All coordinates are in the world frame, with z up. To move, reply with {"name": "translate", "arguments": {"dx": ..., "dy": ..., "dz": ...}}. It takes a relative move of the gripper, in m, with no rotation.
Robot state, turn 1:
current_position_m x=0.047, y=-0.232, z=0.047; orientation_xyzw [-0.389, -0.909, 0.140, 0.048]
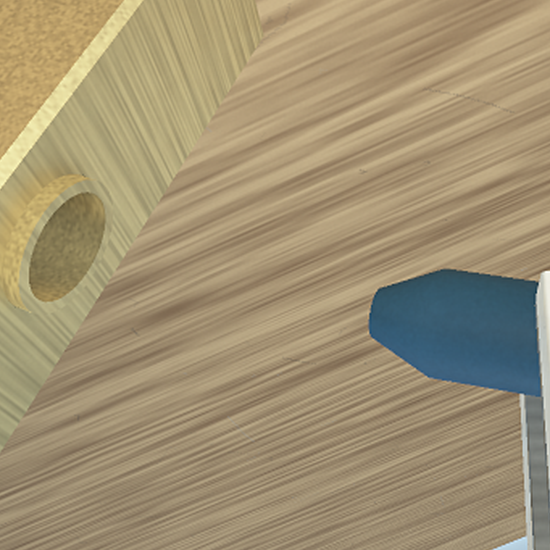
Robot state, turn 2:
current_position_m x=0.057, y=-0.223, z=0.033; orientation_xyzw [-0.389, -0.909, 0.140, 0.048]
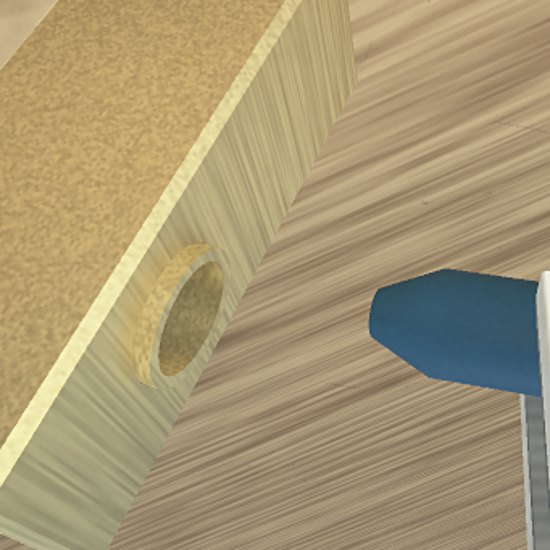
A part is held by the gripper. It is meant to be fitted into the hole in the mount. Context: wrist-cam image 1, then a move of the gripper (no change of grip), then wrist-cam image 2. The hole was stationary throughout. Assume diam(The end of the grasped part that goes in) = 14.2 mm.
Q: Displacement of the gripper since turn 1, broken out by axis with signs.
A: x=0.010, y=0.009, z=-0.014
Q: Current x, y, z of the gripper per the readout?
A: x=0.057, y=-0.223, z=0.033
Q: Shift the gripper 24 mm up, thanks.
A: {"name": "translate", "arguments": {"dx": 0.000, "dy": 0.000, "dz": 0.024}}
